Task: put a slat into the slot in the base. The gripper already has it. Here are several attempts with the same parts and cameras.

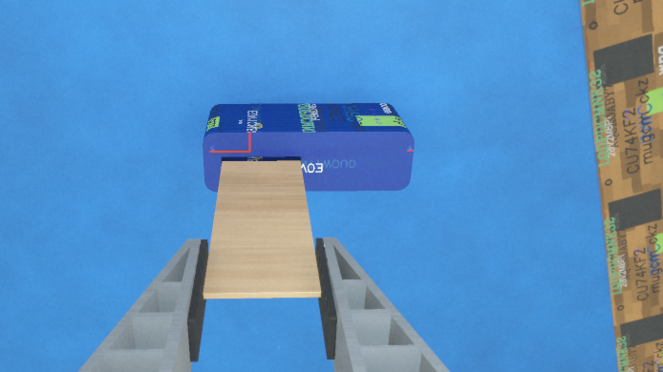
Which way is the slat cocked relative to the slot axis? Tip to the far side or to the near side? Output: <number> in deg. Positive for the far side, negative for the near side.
0.0
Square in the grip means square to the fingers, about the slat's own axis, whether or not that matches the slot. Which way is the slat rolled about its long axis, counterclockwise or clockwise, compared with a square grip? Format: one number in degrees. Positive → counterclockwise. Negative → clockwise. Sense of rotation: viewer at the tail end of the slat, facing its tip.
0.0
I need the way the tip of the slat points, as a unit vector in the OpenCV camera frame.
[-0.03, -0.39, 0.92]

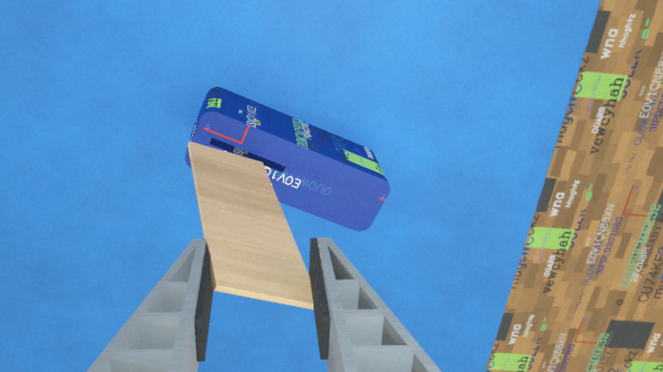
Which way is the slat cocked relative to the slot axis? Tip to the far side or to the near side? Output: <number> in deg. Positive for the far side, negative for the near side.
-4.5
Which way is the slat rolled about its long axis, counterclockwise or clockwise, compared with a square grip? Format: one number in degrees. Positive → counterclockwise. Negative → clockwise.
-23.7
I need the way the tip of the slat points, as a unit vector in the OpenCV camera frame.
[-0.22, -0.45, 0.87]

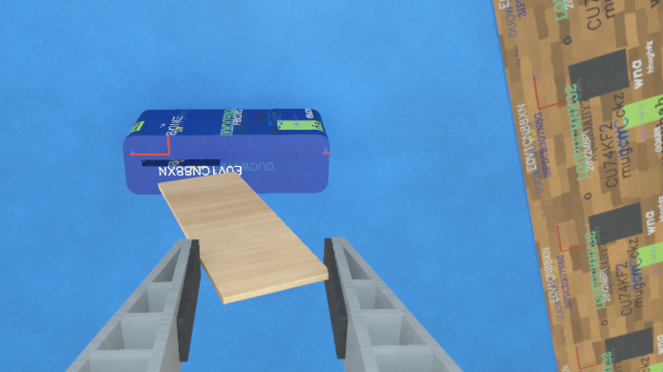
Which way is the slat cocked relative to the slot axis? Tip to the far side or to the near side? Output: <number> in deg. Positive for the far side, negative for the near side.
9.0
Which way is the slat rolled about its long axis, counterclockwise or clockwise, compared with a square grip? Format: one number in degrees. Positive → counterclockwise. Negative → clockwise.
0.5
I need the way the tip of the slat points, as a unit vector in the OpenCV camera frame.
[-0.38, -0.30, 0.87]

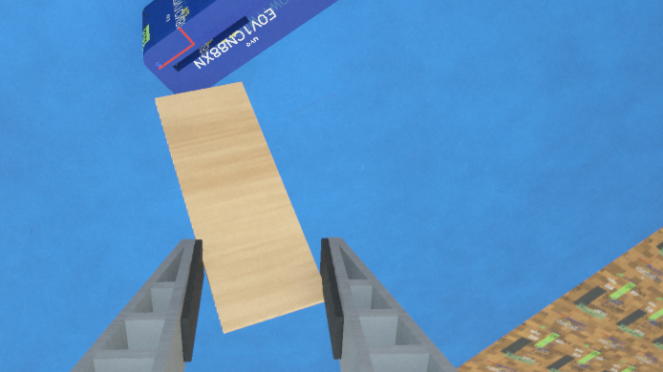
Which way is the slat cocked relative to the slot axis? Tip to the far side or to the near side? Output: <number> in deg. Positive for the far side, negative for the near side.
-17.5
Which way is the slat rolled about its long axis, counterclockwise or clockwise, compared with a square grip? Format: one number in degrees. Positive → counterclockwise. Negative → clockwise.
-5.6
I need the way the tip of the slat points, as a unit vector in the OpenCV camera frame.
[-0.33, -0.80, 0.51]

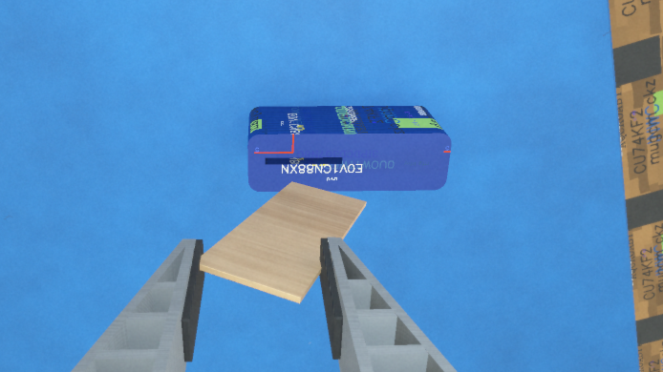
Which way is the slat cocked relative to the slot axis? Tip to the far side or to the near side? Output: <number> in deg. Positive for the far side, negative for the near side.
14.9
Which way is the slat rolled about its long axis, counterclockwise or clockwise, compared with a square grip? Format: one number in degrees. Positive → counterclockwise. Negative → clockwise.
-9.3
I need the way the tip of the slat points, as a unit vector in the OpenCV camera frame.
[0.35, -0.21, 0.92]

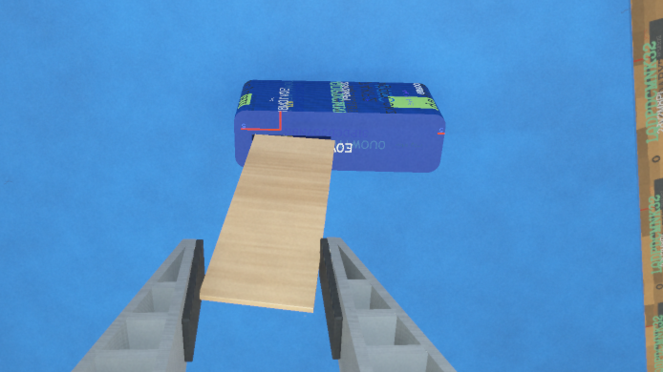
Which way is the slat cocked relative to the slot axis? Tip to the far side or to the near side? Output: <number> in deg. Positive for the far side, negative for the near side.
-6.1
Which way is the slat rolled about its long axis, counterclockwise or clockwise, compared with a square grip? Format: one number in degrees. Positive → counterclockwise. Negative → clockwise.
0.9
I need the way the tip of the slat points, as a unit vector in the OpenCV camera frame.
[0.15, -0.54, 0.83]

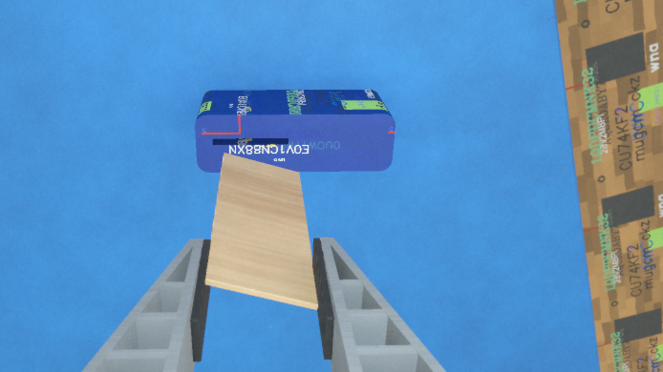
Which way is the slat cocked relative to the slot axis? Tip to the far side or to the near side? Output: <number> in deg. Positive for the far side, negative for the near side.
0.4
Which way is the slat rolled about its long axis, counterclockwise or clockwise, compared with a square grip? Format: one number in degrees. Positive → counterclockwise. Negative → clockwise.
-16.6
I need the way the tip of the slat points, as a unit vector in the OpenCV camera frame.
[-0.03, -0.38, 0.92]

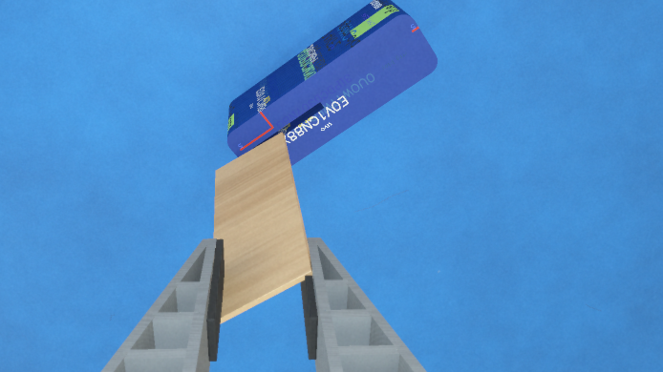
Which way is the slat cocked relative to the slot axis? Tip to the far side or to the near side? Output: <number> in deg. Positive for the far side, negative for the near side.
-2.2
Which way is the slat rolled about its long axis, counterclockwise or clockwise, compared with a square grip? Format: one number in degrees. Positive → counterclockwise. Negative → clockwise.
31.5
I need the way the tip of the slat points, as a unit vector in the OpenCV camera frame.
[-0.08, -0.46, 0.89]
